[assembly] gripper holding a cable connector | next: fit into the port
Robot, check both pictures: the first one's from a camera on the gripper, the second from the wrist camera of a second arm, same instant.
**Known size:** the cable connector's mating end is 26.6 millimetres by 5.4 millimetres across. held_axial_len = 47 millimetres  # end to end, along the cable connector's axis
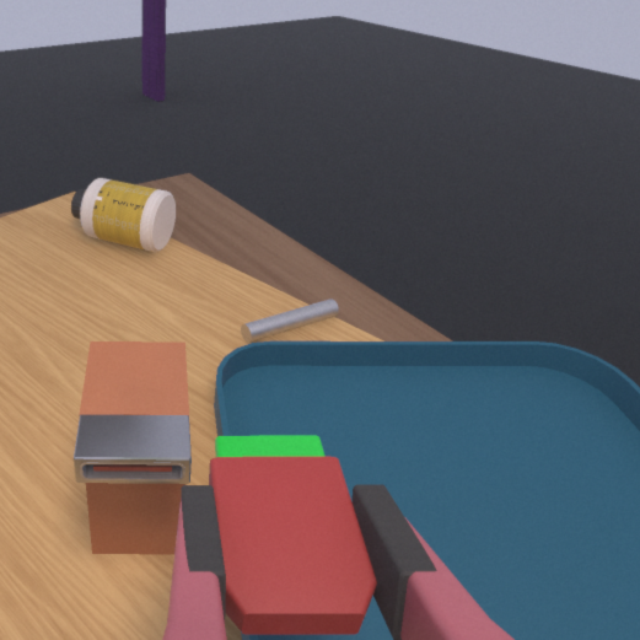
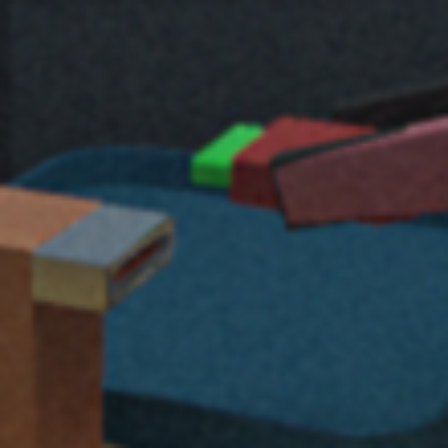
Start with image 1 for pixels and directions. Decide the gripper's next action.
Shift the cable connector 36 mm to the left and 10 mm away from the viewer. Then guide it straight in.
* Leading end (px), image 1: (266,442)
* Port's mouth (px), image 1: (132,471)
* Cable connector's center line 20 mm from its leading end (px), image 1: (279,508)
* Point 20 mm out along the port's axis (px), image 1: (129,536)
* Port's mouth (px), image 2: (141,262)
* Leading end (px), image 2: (215,153)
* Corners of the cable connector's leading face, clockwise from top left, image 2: (191,159), (239,124), (238,148), (191,184)
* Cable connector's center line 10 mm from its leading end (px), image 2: (259,159)
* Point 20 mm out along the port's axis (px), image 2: (234,279)
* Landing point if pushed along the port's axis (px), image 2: (209,152)
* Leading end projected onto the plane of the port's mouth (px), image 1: (266,438)
